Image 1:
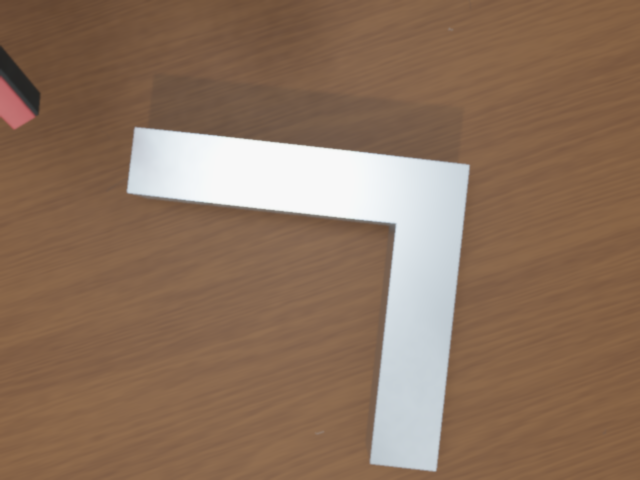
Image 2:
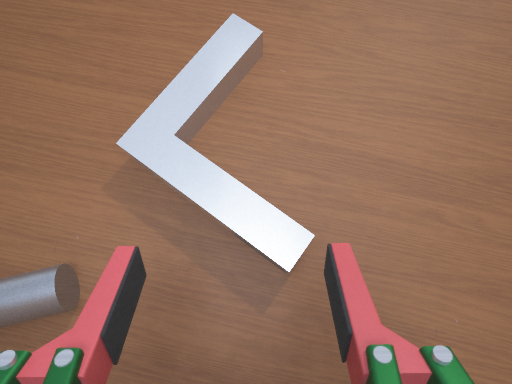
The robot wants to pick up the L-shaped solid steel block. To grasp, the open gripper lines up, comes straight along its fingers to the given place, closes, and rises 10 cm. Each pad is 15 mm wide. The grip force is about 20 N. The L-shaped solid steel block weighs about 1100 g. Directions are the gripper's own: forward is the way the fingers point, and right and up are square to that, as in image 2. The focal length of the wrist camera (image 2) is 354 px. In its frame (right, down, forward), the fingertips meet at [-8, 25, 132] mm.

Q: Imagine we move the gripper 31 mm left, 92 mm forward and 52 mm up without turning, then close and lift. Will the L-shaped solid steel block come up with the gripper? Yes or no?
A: No

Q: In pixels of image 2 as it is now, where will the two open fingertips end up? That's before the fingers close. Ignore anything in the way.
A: [108, 54] and [244, 51]
